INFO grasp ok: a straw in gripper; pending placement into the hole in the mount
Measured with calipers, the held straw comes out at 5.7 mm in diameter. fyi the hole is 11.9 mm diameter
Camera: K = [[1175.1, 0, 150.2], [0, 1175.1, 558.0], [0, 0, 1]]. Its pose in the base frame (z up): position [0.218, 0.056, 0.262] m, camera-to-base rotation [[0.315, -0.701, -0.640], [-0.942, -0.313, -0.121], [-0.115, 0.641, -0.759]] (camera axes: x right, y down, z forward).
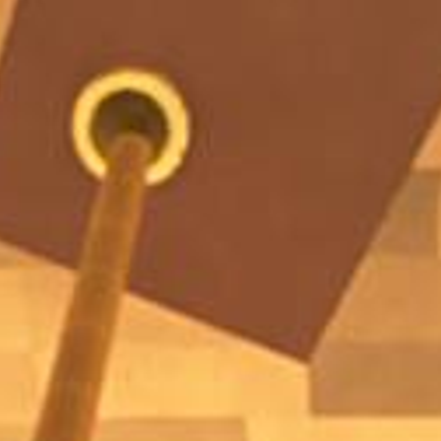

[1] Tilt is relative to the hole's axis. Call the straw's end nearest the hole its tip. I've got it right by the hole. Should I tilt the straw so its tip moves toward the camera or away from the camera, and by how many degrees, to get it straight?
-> Tip away from the camera, 8°

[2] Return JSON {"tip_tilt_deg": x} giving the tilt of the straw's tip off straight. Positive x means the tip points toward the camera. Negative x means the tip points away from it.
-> {"tip_tilt_deg": 8}

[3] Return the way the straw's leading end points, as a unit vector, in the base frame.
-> [0.06, 0.04, -1.00]

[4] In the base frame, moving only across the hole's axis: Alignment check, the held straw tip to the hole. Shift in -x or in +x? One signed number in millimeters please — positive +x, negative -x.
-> 0.2

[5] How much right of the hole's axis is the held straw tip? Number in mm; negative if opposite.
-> 1.2

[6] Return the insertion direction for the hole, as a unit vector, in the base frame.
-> [-0.08, 0.00, -1.00]

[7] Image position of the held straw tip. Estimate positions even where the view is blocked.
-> [130, 152]

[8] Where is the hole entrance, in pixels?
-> [129, 131]

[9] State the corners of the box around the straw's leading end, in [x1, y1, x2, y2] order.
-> [110, 132, 151, 172]

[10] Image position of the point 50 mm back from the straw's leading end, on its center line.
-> [80, 363]

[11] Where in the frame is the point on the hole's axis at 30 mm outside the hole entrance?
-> [104, 203]

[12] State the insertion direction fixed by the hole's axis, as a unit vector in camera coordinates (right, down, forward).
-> [0.09, -0.58, 0.81]

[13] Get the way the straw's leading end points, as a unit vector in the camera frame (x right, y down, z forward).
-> [0.09, -0.70, 0.71]

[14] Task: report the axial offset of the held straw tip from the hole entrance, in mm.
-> 8.1 mm

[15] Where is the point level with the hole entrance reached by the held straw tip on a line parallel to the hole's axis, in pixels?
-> [136, 135]

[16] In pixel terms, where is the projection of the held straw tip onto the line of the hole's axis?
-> [123, 148]

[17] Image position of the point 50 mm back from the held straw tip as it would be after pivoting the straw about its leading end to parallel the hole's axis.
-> [82, 301]

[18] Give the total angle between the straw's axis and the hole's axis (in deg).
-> 8°
